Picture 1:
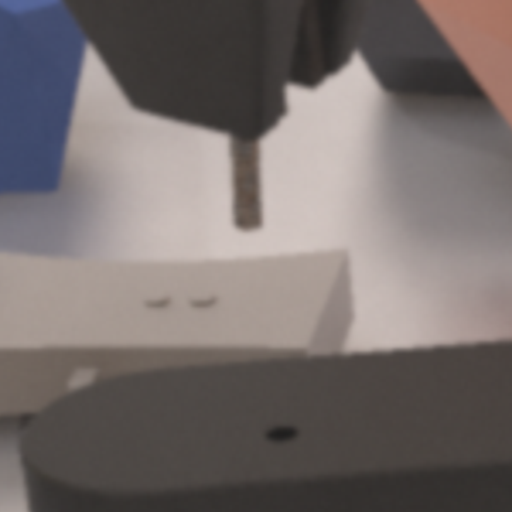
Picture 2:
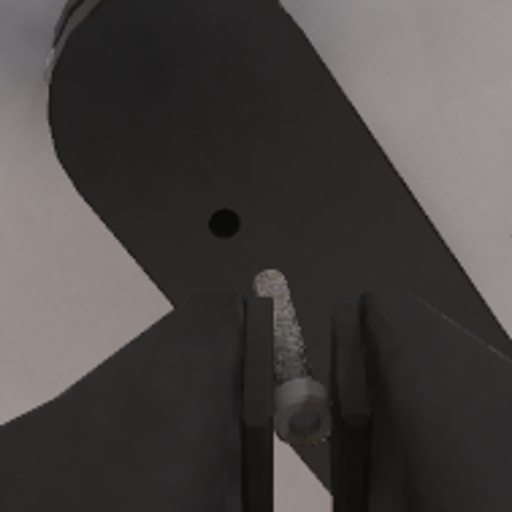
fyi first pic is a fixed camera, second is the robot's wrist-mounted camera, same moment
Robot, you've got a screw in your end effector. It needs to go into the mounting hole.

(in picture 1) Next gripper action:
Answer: Swing the screw's back end 3° to the left and 4° away from the viewer, pivoting on its tip. Shift the screw 1 mm to the right and 3 mm toward the viewer. Then slide it straight in.
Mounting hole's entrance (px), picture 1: (282, 433)
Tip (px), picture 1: (247, 225)
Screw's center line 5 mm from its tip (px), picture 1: (246, 179)
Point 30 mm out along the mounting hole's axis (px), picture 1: (252, 156)
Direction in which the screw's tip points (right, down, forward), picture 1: [-0.08, 0.88, 0.47]
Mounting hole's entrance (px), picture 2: (224, 223)
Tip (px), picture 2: (269, 283)
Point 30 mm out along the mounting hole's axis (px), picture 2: (265, 354)
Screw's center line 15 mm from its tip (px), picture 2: (293, 378)
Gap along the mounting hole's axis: 22 mm
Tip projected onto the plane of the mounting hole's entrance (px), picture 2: (238, 199)
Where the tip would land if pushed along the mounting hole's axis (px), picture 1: (269, 422)
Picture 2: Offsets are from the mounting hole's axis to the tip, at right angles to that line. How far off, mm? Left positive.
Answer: -2 mm
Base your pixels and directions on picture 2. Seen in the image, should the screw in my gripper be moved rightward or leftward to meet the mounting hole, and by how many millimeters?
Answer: Leftward, 2 mm
